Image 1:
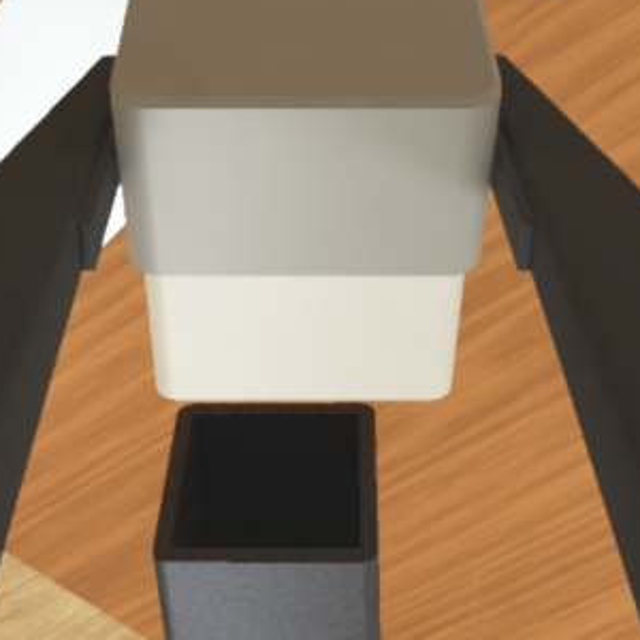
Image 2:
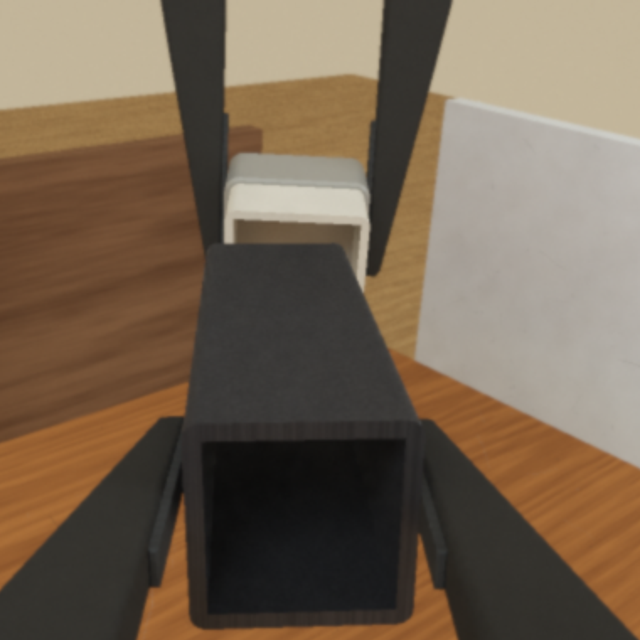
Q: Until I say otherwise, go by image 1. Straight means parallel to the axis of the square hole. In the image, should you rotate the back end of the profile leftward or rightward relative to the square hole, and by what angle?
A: Leftward, 2.6°
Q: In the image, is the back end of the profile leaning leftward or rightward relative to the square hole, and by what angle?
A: Rightward, 2.6°
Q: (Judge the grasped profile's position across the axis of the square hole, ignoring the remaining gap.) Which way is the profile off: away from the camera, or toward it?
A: toward
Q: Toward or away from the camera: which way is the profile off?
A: Toward the camera
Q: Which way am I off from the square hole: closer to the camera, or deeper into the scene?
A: Closer to the camera.
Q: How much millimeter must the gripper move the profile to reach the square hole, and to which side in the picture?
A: 4.5 mm to the right
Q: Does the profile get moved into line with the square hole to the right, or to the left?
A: right
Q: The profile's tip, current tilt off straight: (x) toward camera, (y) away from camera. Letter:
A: y
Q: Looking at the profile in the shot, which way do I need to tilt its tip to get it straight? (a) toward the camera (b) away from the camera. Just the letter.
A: a
